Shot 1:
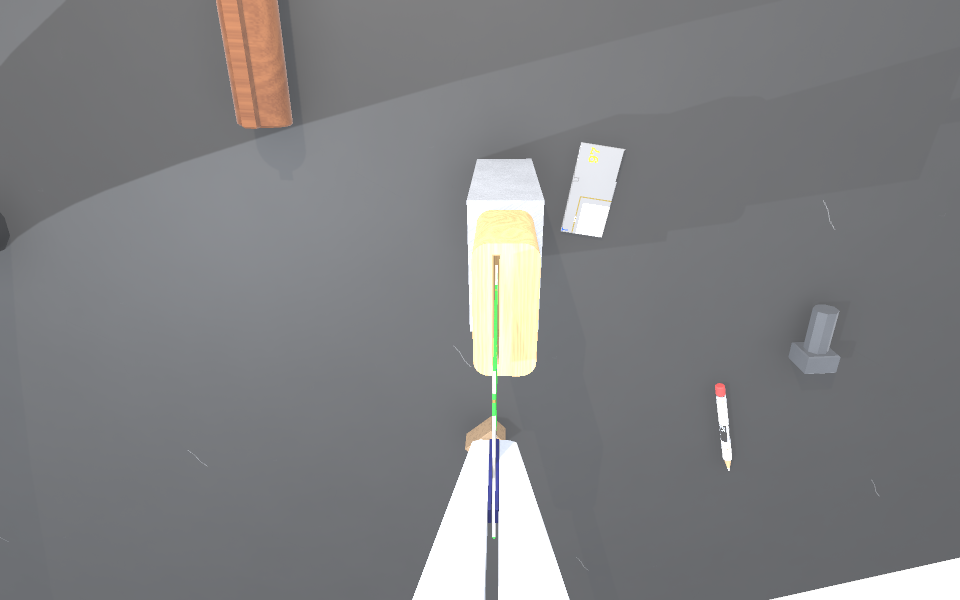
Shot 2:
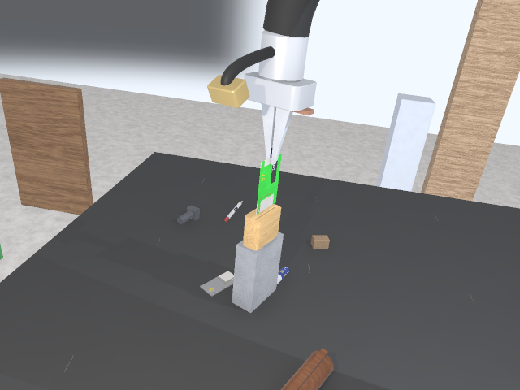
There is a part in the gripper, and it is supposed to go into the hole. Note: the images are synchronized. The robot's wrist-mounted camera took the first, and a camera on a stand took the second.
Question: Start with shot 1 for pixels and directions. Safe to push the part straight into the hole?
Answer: Yes. It's lined up and straight, so push it straight in.
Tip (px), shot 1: (496, 321)
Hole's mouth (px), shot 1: (496, 313)
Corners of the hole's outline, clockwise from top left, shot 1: (493, 255), (499, 255), (499, 365), (493, 365)
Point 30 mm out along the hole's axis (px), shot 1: (495, 349)
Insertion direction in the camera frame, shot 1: [0.04, -0.44, 0.89]
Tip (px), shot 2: (266, 208)
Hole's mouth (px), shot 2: (265, 212)
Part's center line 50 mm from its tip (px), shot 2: (269, 179)
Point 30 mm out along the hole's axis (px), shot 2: (267, 195)
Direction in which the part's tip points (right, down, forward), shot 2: [-0.10, 0.89, 0.44]
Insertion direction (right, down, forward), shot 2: [-0.10, 0.89, 0.44]
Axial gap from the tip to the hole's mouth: 7.6 mm
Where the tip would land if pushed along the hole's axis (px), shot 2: (265, 212)
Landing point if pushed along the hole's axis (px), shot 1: (496, 313)
